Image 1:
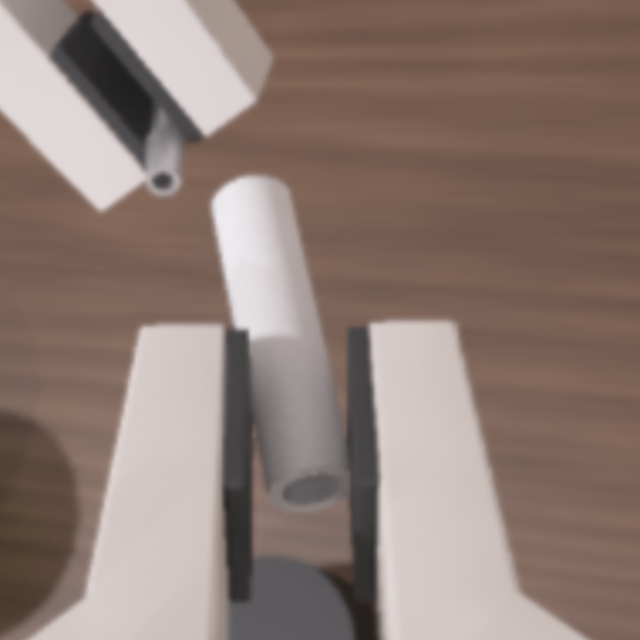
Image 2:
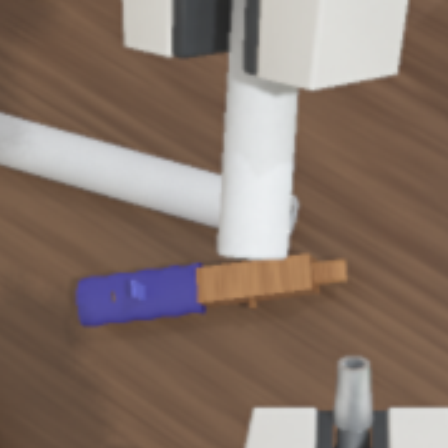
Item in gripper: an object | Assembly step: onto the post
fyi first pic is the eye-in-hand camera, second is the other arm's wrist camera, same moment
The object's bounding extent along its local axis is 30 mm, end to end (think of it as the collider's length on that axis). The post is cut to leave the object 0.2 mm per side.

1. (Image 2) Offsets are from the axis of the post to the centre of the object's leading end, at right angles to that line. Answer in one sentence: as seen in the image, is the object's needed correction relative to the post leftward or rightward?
Its needed correction is rightward.
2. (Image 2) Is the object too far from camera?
Yes
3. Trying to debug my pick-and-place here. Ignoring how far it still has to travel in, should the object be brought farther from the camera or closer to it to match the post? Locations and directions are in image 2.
Closer
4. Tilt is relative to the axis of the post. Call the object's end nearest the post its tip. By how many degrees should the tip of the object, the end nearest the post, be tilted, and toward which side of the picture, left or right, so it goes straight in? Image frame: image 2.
4° to the right
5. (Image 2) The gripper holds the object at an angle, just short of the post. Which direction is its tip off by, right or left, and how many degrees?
Left, 4 degrees
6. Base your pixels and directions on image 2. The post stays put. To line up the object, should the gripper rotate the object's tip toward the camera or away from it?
Rotate the tip 20° away from the camera.
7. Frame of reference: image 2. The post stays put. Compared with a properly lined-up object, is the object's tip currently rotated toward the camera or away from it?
The tip is rotated 20° toward the camera.
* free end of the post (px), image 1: (162, 181)
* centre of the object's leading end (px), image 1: (250, 199)
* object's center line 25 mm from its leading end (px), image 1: (300, 437)
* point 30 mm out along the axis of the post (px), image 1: (140, 379)
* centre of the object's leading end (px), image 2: (252, 256)
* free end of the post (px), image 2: (354, 363)
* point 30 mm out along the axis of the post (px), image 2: (358, 88)
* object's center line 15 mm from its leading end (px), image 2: (261, 109)
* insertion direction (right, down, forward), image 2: [-0.01, 0.92, 0.38]
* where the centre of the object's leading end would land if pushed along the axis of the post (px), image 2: (254, 356)
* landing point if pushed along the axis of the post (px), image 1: (252, 132)
